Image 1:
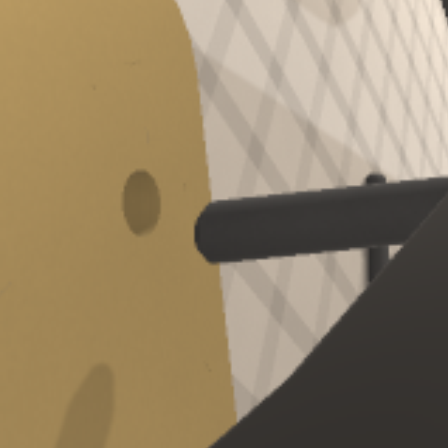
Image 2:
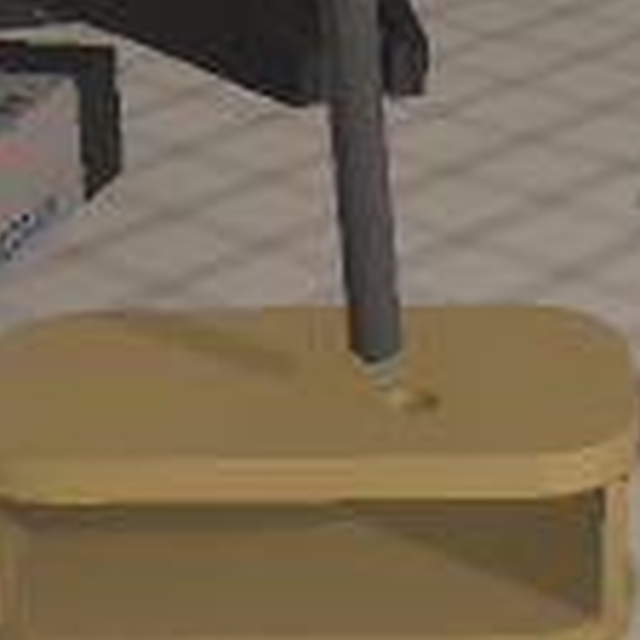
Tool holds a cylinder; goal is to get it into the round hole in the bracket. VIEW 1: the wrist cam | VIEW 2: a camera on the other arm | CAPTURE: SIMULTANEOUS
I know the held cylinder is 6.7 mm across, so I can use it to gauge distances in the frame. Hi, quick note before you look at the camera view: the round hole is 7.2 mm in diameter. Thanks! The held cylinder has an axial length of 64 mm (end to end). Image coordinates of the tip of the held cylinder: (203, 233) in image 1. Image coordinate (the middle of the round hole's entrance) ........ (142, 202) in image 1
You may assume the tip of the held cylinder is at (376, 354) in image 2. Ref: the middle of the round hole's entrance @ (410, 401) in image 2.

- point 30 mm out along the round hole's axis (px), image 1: (411, 160)
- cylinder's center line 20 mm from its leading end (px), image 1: (386, 214)
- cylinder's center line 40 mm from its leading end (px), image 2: (352, 54)
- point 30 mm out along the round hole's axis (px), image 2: (406, 181)
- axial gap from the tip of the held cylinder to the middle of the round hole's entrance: 7 mm
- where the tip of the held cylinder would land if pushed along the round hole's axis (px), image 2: (377, 400)
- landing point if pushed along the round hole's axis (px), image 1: (144, 242)

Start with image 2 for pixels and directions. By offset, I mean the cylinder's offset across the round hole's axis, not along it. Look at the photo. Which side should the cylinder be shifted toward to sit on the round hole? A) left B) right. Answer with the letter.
B

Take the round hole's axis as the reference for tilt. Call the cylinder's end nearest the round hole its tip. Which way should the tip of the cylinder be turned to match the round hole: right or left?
Left

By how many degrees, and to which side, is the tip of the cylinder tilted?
3° to the right

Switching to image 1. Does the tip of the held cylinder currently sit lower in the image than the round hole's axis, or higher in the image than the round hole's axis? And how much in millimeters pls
lower, 4 mm

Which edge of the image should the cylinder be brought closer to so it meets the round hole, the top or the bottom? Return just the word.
top
